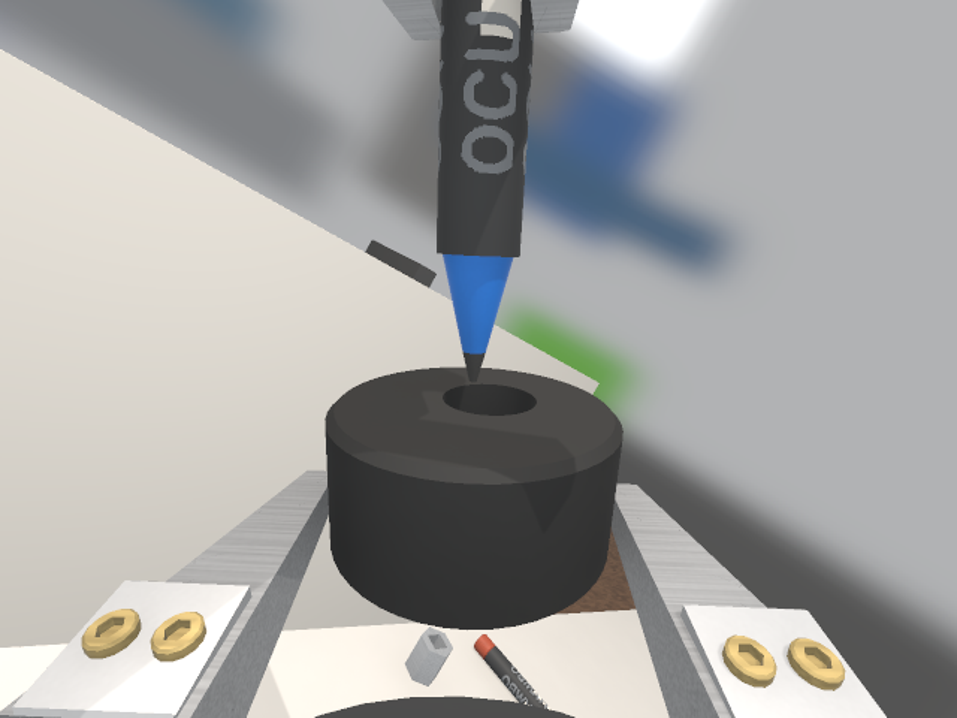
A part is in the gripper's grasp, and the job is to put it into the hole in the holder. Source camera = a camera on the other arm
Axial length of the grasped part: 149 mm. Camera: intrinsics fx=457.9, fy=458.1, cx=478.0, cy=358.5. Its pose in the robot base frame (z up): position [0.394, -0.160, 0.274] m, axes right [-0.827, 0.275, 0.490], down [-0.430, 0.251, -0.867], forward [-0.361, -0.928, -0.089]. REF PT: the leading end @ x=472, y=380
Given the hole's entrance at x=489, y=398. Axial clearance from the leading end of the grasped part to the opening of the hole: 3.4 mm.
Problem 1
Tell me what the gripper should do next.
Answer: Move the part 0.004 m right. Then guide it straight in.

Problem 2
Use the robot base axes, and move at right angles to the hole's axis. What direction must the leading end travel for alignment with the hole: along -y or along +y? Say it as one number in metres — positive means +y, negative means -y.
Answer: 0.001

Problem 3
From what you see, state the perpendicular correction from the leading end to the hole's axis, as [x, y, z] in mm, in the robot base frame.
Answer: [-2.9, 1.4, 1.5]

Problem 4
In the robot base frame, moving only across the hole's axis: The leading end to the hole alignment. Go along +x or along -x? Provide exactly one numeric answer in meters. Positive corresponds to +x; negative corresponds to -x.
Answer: -0.003

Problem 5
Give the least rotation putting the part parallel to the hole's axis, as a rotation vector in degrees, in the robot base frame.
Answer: [0, 0, 0]

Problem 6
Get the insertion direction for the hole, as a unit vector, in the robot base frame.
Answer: [-0.47, 0.00, -0.88]

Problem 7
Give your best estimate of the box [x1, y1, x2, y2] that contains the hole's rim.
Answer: [442, 384, 536, 415]

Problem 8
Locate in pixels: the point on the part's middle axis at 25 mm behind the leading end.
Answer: x=478, y=255

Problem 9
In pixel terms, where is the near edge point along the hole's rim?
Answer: x=489, y=415

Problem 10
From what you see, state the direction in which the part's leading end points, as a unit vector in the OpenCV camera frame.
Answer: [-0.04, 0.97, 0.25]

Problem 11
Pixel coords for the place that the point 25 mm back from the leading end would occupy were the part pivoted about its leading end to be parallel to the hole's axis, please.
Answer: x=478, y=255

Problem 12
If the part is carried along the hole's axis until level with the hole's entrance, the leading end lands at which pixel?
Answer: x=472, y=396
